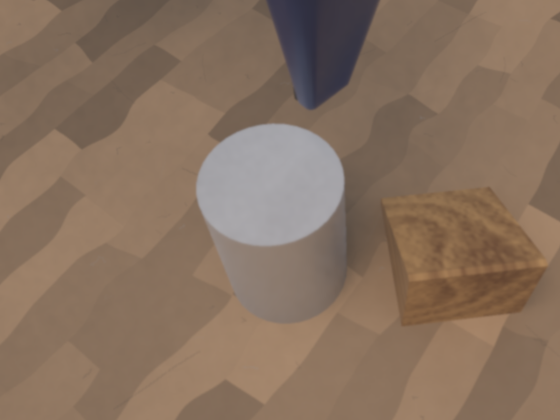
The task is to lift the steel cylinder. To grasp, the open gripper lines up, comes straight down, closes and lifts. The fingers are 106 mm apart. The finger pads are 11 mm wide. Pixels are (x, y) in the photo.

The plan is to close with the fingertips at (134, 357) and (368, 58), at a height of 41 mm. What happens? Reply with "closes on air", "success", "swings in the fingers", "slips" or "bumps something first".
success
